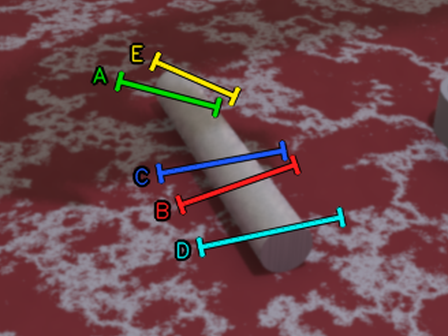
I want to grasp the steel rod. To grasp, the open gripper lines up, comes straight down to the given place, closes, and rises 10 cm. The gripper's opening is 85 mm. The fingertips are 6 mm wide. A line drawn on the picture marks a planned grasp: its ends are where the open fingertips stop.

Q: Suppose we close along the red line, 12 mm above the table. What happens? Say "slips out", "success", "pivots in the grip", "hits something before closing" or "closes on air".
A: pivots in the grip
